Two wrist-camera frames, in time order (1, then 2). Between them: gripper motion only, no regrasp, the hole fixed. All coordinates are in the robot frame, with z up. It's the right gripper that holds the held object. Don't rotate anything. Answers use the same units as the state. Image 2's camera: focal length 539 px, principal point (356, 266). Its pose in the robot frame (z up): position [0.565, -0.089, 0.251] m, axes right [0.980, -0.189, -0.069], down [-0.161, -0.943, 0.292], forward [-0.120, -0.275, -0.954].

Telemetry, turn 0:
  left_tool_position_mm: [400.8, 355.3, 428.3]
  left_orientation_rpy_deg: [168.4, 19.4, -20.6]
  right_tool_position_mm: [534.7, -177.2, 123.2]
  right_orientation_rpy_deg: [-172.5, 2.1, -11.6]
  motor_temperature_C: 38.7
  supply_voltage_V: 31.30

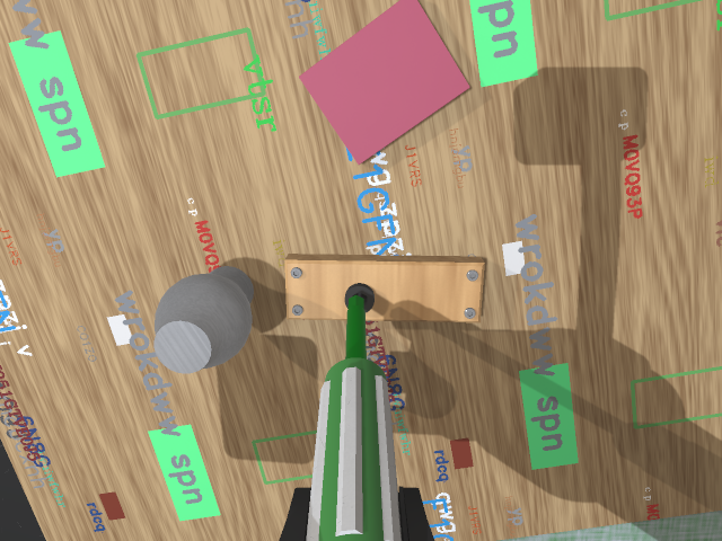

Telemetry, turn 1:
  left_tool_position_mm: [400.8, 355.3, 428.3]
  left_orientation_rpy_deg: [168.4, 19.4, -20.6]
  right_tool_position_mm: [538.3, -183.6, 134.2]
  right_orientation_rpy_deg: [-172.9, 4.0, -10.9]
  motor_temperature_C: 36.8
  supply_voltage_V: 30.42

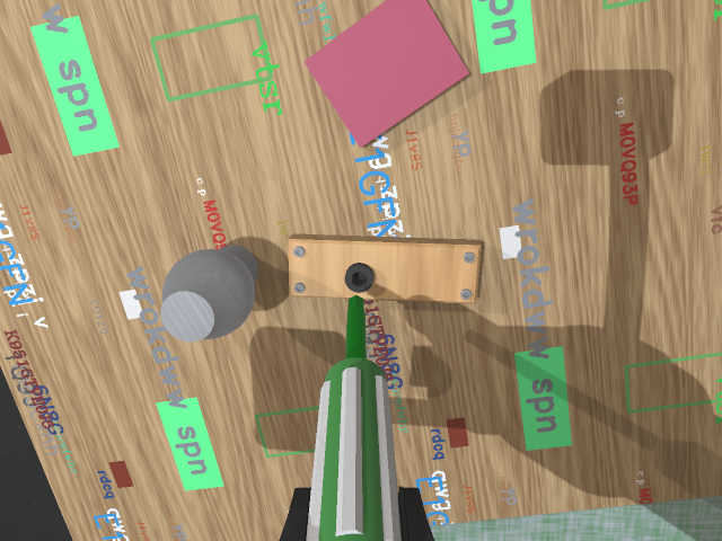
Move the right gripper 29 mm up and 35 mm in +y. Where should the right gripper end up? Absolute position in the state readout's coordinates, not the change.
[538.3, -148.6, 163.2]
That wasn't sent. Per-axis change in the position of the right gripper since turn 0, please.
[3.6, -6.4, 11.0]
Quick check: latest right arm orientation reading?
[-172.9, 4.0, -10.9]
